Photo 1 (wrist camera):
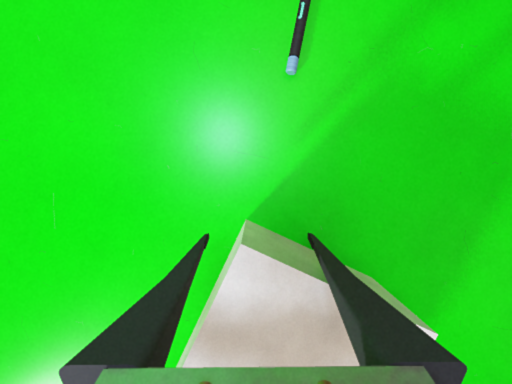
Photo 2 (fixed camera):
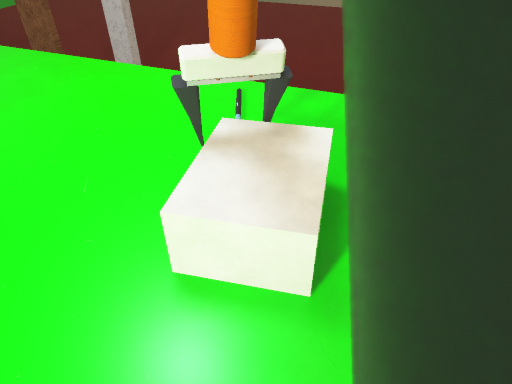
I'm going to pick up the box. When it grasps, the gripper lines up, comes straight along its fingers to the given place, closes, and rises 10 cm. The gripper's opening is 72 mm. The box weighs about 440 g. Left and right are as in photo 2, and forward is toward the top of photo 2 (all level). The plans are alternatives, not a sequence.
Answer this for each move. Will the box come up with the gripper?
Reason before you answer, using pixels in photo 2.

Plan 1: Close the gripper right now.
Open fingertips: (204, 145) and (261, 138)
Their height above the table: 43 mm
Way in: clear.
The fingers overlap it by 34 mm from their tips.
They meet a corner or a slope.
That's too steep for friction to hold.
Answer: No.

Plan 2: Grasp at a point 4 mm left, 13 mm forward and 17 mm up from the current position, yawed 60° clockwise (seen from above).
Open fingertips: (212, 115) and (248, 135)
Their height above the table: 59 mm
Way in: a finger hits the box at (244, 125).
Answer: No.
